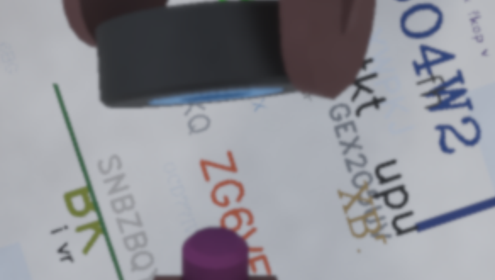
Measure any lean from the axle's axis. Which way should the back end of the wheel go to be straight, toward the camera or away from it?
Toward the camera, by 25°.
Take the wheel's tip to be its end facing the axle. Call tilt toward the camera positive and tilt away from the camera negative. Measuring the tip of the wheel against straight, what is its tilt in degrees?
+25°
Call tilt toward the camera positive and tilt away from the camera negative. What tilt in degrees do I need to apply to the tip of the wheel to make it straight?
-25°
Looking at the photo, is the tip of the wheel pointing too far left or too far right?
It's pointing too far right.
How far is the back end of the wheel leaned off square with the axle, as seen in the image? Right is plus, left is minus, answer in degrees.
-5°
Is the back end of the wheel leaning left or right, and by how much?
Left, 5°
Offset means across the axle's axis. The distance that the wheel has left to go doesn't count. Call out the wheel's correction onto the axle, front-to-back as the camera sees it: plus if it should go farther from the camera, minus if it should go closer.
-10.2 mm
